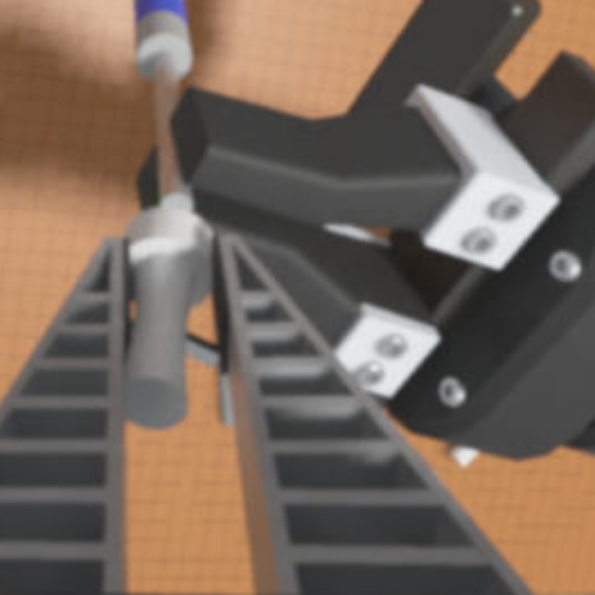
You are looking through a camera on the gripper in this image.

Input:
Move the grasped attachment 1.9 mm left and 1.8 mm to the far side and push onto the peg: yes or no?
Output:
No. That move goes the wrong way. Swing the grasped attachment's rear end 6° right, pivoting on its leading end. Shift the grasped attachment 1.9 mm right and 1.8 mm to the far side. Then slide it straight on.

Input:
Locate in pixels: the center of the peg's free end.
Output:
(176, 206)

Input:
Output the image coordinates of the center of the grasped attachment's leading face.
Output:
(168, 243)

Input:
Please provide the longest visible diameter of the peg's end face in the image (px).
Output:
31

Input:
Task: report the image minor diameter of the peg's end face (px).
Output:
25

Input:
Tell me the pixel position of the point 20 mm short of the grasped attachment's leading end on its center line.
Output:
(159, 332)

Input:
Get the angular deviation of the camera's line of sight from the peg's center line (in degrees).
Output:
36

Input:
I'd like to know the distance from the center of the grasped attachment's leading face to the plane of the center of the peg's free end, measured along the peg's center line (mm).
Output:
12.2

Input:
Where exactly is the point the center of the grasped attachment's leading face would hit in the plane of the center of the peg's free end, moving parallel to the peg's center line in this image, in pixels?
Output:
(165, 198)
